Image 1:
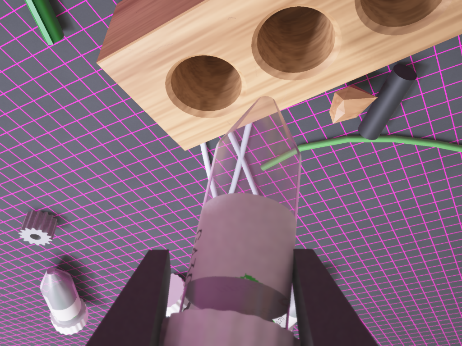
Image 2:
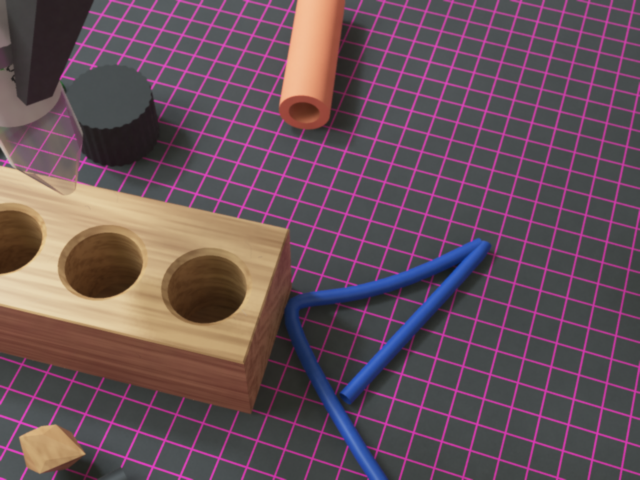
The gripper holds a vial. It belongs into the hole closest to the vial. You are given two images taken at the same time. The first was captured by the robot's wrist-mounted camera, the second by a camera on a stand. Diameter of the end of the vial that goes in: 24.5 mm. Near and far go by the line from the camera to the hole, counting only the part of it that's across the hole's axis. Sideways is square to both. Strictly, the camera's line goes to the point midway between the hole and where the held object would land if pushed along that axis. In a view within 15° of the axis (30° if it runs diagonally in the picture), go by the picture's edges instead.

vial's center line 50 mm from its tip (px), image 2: (12, 79)
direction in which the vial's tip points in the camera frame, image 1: [0.15, -0.79, 0.60]
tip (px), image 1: (266, 103)
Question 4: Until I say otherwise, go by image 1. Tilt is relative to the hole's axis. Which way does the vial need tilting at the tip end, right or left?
Left
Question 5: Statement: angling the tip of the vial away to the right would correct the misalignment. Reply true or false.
false
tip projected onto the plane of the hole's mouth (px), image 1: (264, 42)
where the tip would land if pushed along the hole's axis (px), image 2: (86, 241)
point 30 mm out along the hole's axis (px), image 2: (86, 213)
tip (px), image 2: (67, 188)
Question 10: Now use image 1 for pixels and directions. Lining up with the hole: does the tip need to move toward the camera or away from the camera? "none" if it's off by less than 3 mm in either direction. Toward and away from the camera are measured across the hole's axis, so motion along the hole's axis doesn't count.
none
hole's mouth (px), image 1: (296, 45)
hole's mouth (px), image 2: (102, 261)
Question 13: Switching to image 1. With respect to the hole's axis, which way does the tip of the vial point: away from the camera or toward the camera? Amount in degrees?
toward, 2°
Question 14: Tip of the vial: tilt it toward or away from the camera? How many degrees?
Away, 2°
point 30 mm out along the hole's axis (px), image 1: (301, 101)
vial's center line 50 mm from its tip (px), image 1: (244, 244)
